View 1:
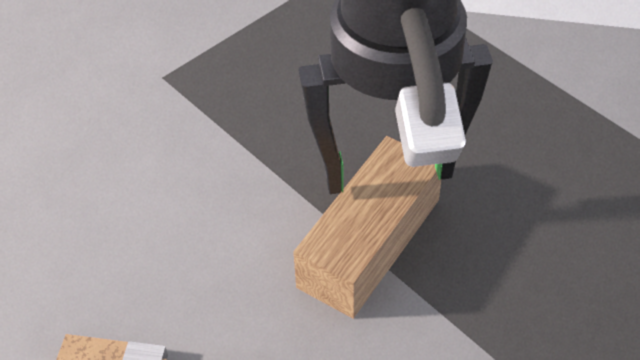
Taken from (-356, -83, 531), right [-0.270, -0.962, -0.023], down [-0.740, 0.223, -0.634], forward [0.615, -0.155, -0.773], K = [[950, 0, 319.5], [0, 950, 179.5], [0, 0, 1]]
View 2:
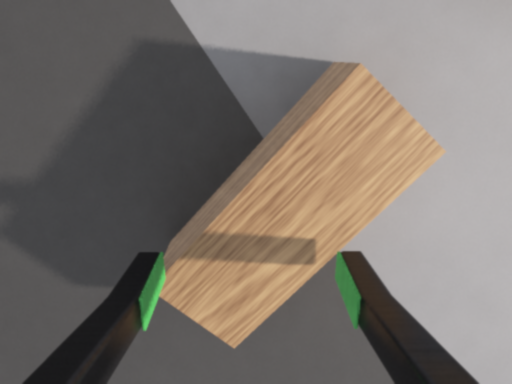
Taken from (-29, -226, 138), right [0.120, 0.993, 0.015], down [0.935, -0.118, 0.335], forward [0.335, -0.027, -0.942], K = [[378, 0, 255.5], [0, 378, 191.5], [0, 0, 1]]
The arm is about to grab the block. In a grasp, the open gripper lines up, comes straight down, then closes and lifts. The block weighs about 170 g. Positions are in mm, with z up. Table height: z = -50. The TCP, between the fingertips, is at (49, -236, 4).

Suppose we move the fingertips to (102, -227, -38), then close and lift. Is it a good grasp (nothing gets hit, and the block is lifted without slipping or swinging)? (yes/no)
no
